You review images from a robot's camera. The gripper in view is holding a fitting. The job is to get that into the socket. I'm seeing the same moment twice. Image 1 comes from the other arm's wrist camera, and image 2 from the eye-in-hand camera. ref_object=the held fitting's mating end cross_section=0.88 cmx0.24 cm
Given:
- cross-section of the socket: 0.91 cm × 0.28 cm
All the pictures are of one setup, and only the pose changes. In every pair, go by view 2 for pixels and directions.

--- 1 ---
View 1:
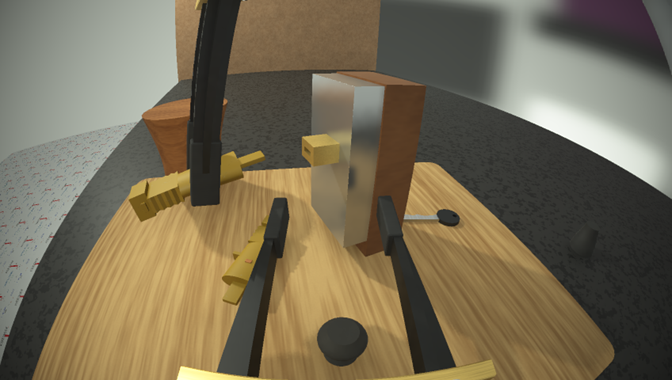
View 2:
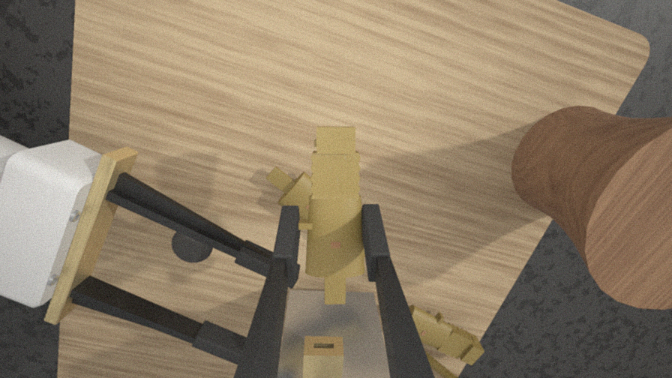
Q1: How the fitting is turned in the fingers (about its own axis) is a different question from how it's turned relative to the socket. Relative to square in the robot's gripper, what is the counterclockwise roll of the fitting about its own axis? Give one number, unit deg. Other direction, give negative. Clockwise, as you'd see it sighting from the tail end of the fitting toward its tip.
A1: 1
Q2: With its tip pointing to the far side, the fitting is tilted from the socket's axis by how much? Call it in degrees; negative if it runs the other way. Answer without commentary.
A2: -10
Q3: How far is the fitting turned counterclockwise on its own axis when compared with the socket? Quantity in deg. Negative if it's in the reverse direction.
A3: 0
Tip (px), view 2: [334, 302]
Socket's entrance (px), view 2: [323, 345]
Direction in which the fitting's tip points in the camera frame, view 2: [0.00, 0.98, 0.20]
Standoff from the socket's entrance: 23.7 mm

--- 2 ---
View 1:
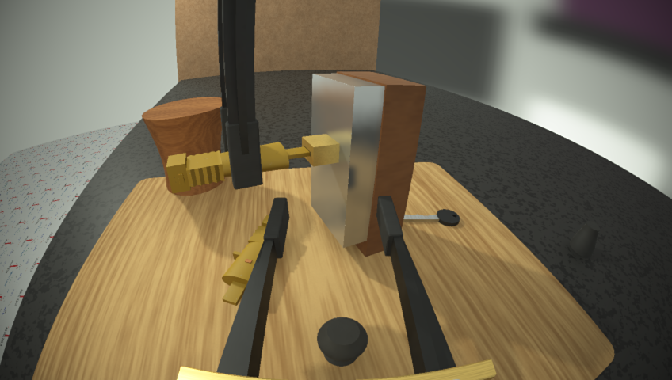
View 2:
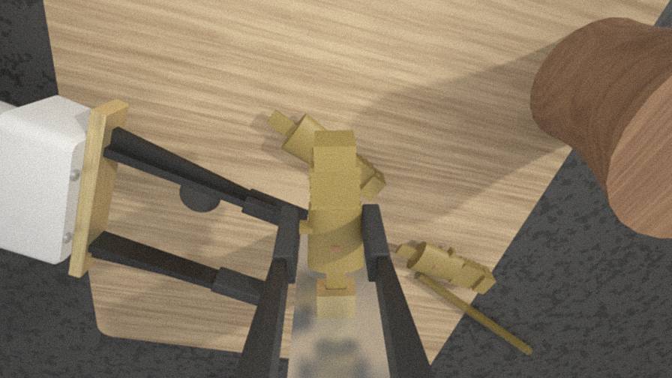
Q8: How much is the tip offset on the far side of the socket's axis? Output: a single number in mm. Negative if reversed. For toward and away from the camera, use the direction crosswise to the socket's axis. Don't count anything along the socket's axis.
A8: 0.0
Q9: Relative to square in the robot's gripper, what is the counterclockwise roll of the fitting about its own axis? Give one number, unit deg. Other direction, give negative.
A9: 0
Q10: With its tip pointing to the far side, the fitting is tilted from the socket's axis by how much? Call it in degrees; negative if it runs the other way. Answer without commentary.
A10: 0
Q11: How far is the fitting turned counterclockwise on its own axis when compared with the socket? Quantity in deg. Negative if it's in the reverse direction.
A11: 0
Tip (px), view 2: [335, 286]
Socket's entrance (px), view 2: [335, 286]
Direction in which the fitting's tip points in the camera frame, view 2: [0.01, 0.85, 0.52]
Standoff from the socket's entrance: 0.1 mm

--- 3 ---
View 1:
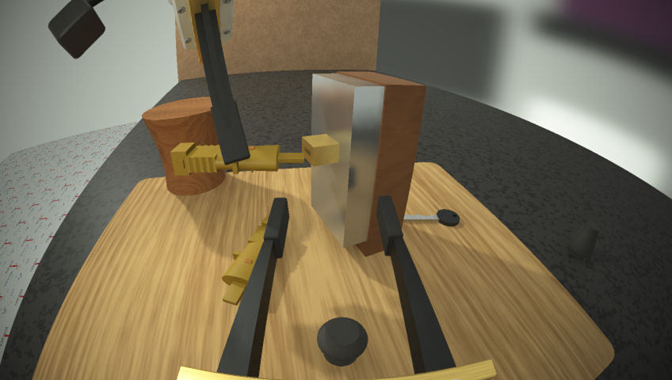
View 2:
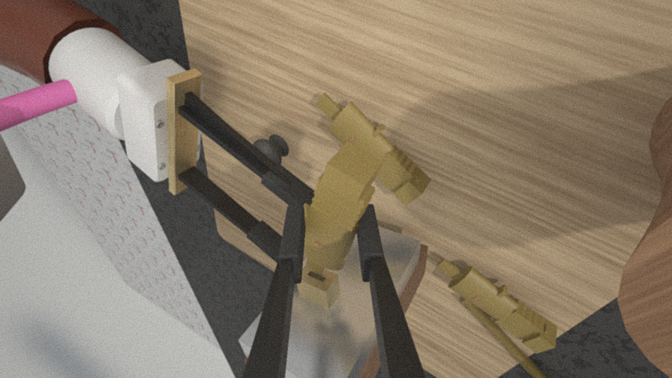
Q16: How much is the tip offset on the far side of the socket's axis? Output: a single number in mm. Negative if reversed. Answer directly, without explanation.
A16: 3.5
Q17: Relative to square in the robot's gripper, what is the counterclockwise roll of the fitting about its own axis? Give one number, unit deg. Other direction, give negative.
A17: -32
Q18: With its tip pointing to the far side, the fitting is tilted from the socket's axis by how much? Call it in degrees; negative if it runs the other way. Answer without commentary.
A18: 15
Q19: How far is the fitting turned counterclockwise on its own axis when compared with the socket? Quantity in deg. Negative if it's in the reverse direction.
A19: 1
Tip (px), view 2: [314, 267]
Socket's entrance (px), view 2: [316, 276]
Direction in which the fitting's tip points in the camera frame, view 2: [-0.23, 0.63, 0.74]
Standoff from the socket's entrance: 2.7 mm

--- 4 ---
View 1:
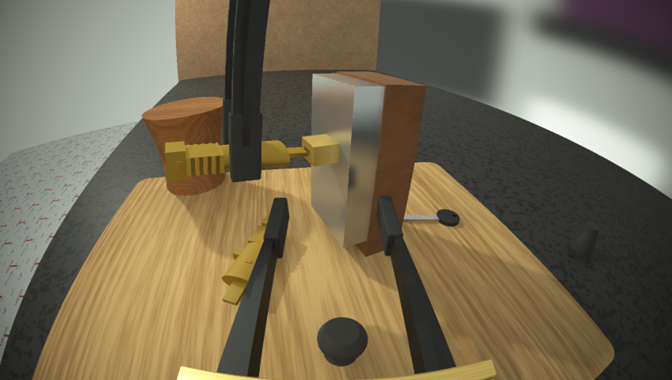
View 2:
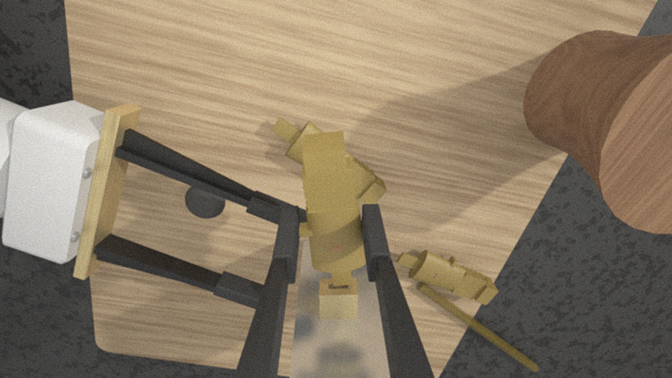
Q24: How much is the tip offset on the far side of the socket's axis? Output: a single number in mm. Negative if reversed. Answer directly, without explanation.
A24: 1.0
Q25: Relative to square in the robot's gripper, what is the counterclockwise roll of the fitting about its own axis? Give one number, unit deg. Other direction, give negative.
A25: 0
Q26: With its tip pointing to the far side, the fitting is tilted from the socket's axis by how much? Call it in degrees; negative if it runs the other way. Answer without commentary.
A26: 8
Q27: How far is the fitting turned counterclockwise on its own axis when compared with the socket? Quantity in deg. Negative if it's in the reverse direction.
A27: 0
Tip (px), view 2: [342, 283]
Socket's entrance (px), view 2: [338, 286]
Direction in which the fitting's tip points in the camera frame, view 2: [0.10, 0.82, 0.57]
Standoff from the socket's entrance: 0.9 mm

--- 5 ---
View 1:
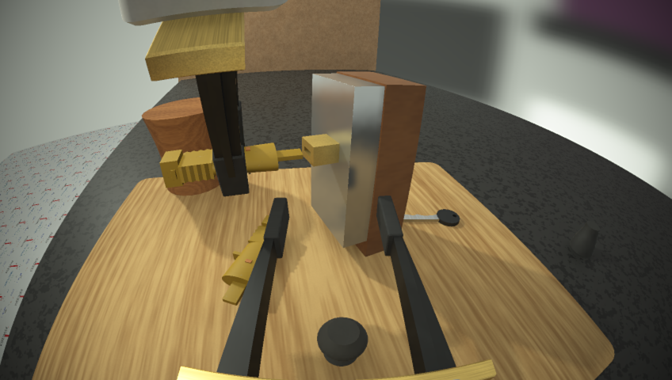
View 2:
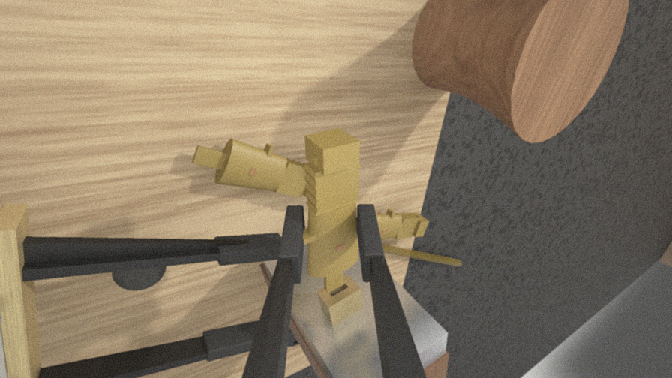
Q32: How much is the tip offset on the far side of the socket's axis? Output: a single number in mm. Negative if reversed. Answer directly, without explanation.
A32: -0.9
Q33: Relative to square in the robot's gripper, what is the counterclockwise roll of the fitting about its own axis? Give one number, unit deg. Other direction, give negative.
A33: 28
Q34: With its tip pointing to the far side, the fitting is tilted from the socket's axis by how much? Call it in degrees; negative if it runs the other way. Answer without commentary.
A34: -3
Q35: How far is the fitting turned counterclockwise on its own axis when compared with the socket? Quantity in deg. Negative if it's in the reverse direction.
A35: -1
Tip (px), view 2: [333, 286]
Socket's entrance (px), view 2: [338, 289]
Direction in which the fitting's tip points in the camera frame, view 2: [0.01, 0.85, 0.52]
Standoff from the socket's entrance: 4.1 mm

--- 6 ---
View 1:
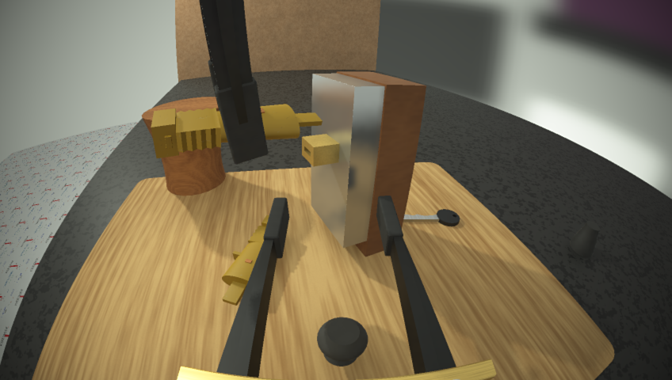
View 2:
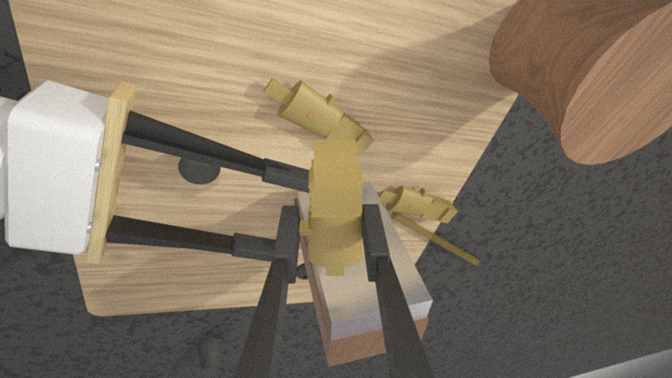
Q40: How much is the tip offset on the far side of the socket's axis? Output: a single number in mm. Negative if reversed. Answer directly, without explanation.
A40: -25.6
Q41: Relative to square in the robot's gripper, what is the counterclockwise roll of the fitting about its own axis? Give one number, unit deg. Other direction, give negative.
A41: 0
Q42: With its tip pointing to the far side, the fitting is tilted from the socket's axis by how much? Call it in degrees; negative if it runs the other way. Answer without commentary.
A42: 4
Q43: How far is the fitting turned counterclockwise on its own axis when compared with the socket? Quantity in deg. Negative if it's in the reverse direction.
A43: -13
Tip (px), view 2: [335, 273]
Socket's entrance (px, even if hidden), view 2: [352, 235]
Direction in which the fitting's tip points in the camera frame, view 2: [0.00, 0.72, 0.70]
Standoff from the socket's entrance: 0.3 mm
